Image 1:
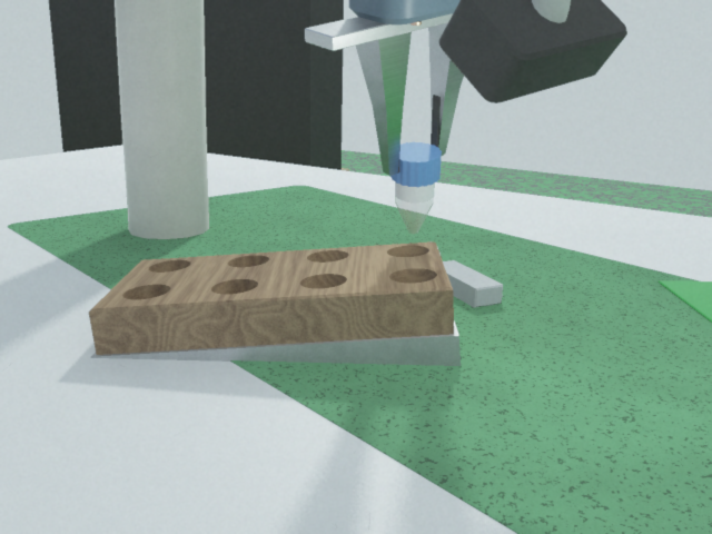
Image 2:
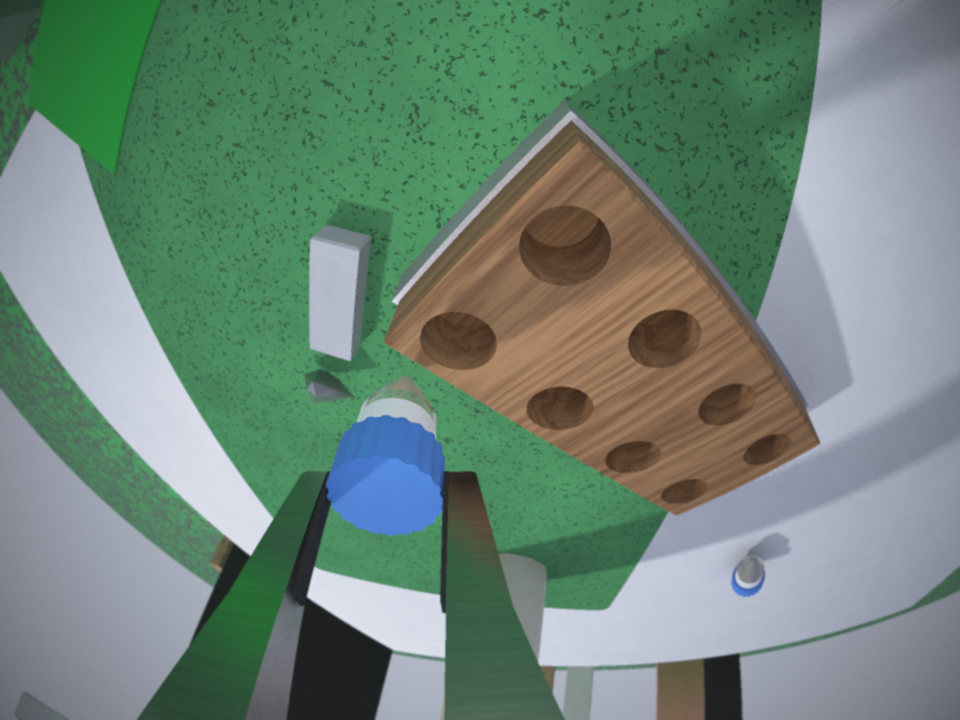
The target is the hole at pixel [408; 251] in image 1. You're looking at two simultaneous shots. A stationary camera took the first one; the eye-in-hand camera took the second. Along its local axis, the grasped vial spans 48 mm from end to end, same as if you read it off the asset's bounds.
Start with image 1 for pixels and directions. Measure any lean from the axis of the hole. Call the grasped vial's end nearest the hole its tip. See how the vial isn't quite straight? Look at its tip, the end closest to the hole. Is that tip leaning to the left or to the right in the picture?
Left

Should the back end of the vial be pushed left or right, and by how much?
Left, 4°

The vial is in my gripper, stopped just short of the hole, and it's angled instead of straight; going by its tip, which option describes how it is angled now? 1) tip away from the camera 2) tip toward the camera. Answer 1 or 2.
1

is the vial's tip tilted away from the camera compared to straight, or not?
yes

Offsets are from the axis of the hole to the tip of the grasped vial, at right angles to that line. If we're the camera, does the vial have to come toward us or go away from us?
toward us

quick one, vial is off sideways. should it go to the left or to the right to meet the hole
to the left
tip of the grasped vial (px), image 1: (413, 231)
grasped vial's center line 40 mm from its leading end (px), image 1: (415, 165)
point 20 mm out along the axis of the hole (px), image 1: (406, 214)
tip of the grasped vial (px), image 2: (405, 382)
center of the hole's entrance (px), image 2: (458, 342)
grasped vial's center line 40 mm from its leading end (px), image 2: (388, 475)
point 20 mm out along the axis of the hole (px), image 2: (448, 394)
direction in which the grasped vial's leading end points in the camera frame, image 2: [-0.04, -0.50, 0.87]
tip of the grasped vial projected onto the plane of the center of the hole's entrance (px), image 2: (408, 370)
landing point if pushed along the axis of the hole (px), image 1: (413, 240)
